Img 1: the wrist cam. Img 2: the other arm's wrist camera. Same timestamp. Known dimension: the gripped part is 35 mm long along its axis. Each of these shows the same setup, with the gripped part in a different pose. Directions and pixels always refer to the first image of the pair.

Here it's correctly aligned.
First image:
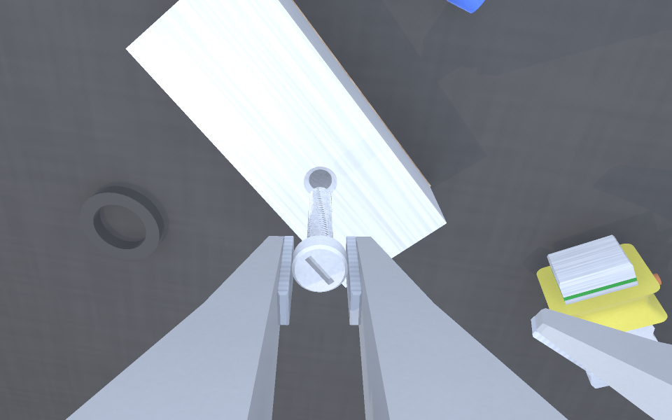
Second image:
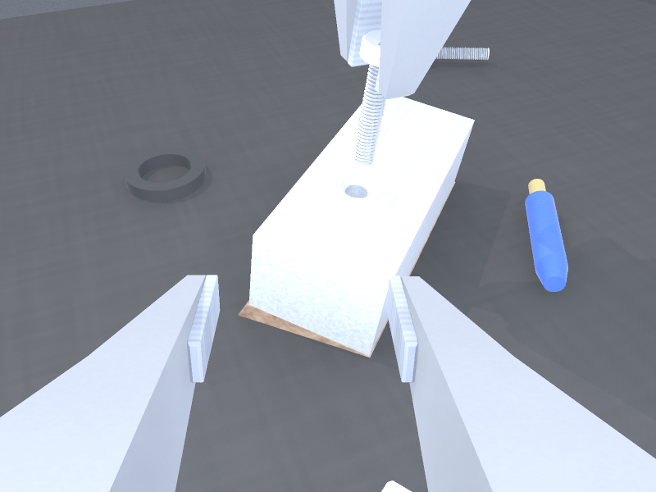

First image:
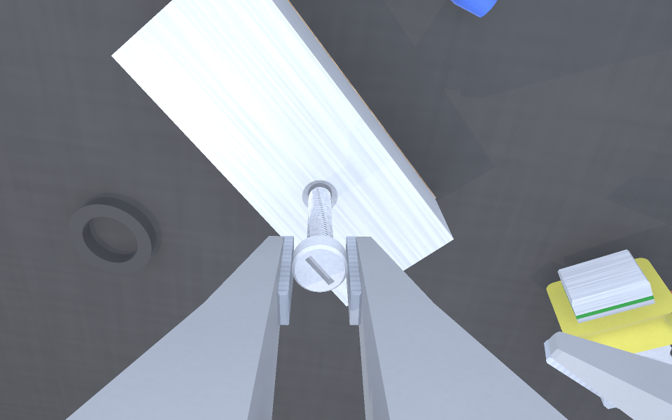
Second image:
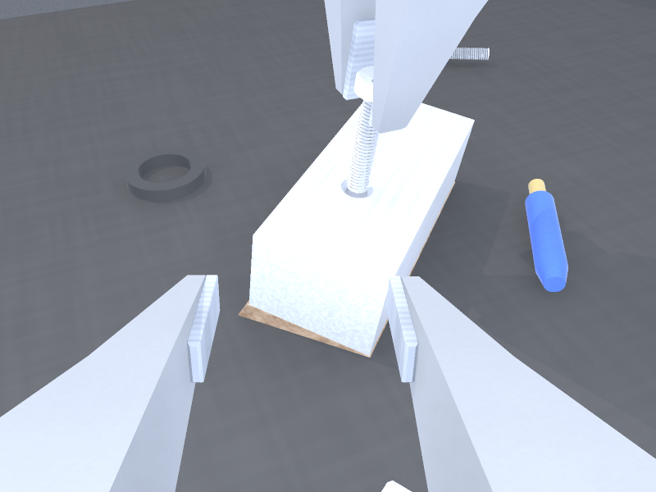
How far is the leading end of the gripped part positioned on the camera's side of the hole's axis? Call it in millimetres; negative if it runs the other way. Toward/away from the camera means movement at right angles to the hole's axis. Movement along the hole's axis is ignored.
0.0
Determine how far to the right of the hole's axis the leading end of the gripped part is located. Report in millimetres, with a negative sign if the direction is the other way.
0.0
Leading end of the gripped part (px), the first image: (320, 196)
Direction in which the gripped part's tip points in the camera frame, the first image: [-0.03, -0.45, 0.89]

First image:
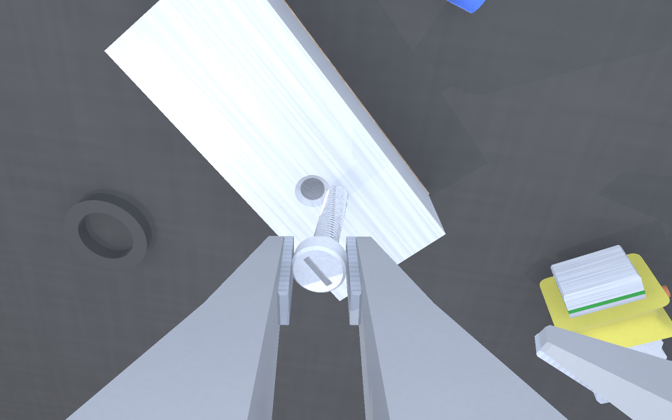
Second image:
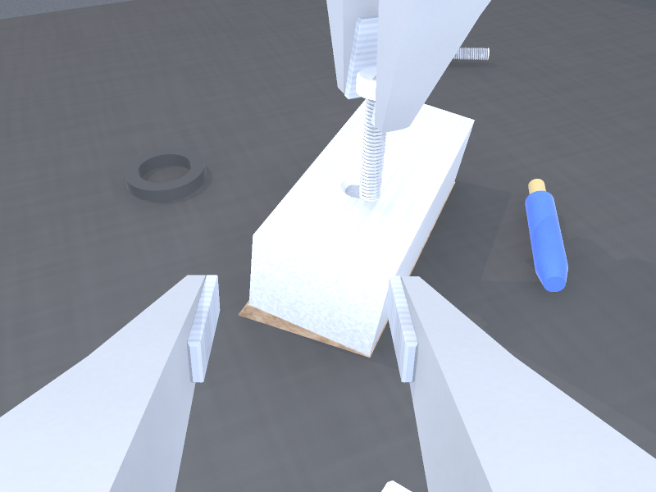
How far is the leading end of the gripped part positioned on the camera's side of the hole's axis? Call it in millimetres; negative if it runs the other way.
-0.3
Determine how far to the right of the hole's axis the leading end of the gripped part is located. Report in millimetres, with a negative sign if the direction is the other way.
+6.6
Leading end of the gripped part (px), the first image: (337, 195)
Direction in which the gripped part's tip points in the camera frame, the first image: [0.12, -0.47, 0.88]

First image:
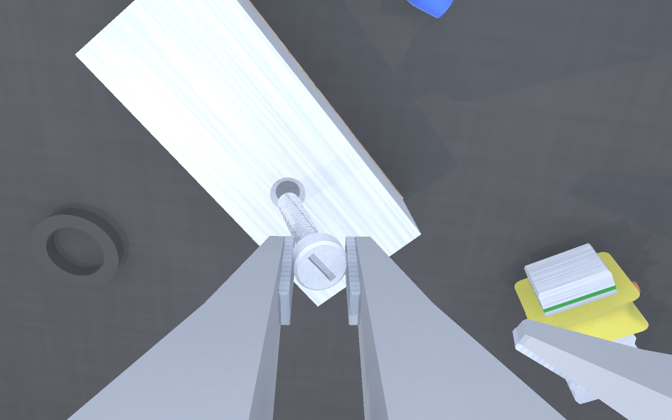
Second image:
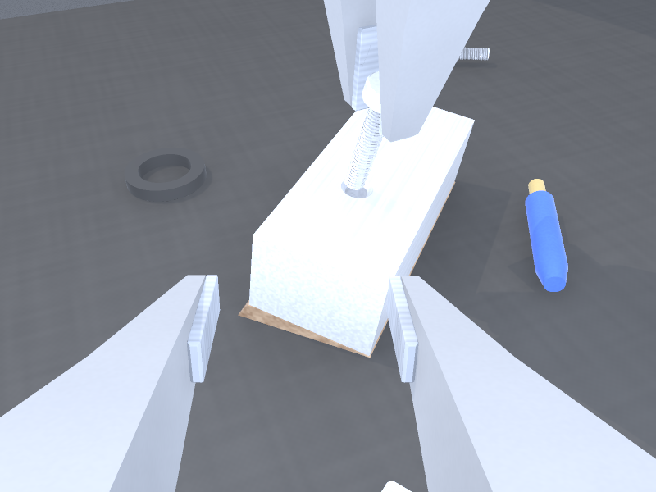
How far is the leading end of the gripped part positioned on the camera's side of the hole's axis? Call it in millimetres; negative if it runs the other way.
-1.5
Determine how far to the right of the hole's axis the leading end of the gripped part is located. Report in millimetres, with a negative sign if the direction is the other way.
+0.2
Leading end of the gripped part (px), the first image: (288, 202)
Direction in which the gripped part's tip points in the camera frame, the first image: [-0.27, -0.39, 0.88]

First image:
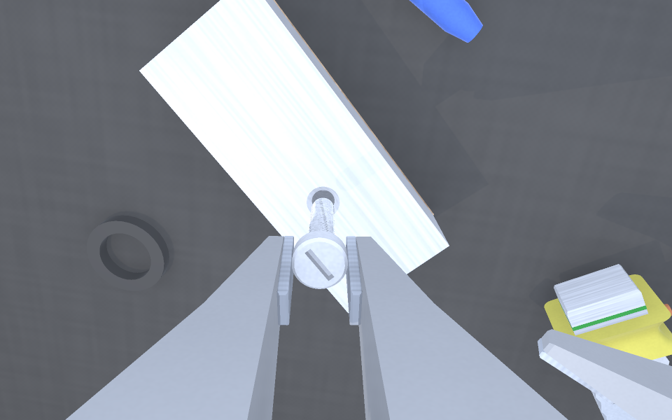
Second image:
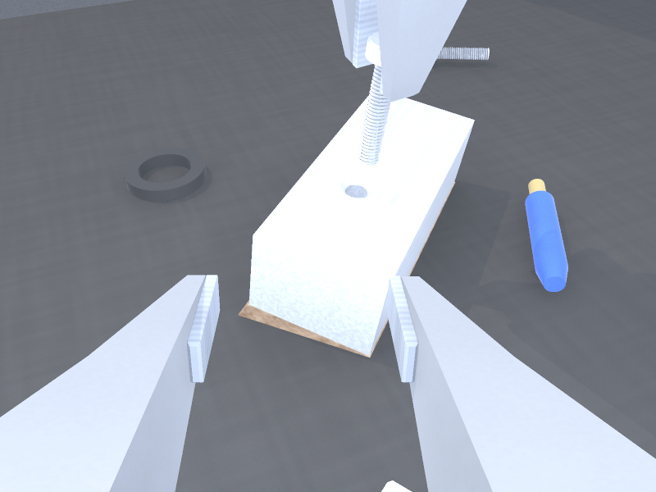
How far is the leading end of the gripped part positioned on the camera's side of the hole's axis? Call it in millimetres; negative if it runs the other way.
+1.6
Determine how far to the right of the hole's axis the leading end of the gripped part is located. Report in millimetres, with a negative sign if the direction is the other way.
0.0
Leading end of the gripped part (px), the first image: (322, 207)
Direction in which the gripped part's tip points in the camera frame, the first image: [0.00, -0.33, 0.94]
